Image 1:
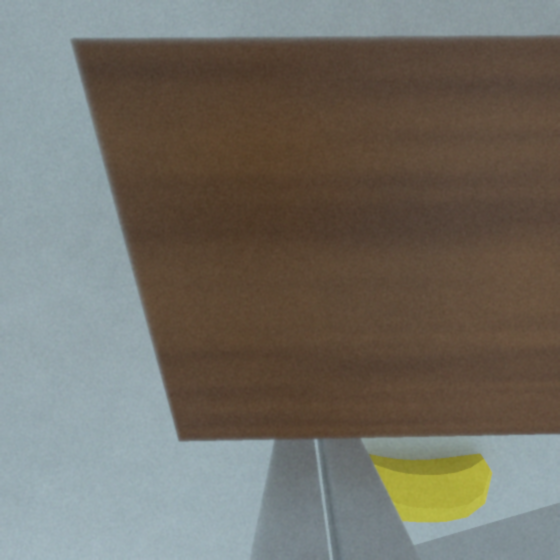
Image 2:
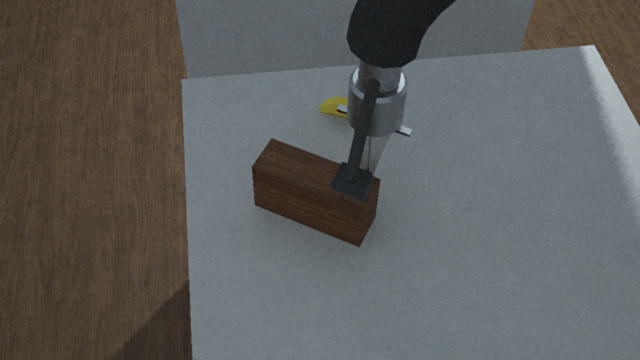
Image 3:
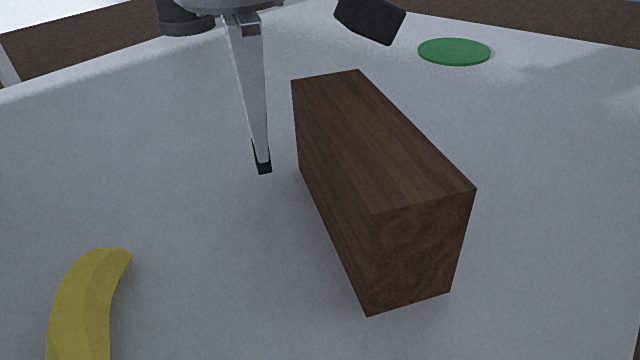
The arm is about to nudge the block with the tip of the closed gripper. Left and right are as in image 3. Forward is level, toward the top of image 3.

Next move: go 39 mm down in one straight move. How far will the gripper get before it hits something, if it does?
About 26 mm
